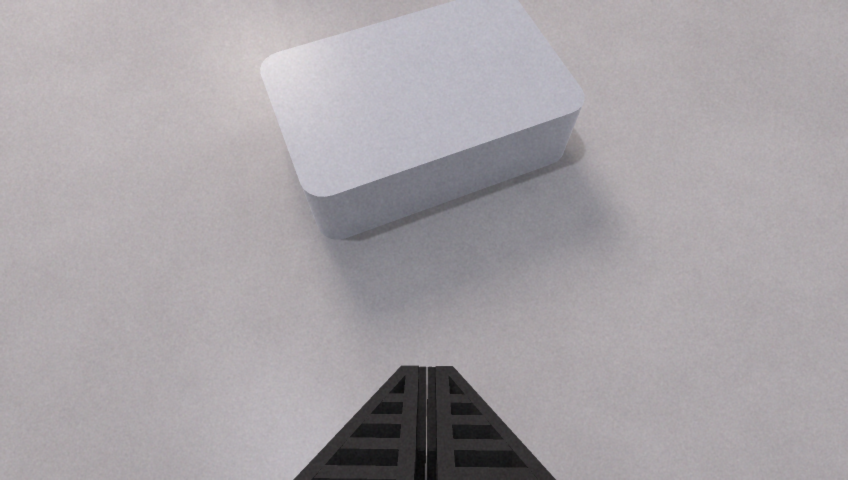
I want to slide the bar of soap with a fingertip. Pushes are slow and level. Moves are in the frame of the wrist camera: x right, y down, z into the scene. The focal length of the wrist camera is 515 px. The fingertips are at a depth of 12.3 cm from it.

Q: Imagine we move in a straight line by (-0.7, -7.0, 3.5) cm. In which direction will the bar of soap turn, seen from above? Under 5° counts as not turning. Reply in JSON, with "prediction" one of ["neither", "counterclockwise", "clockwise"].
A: {"prediction": "clockwise"}
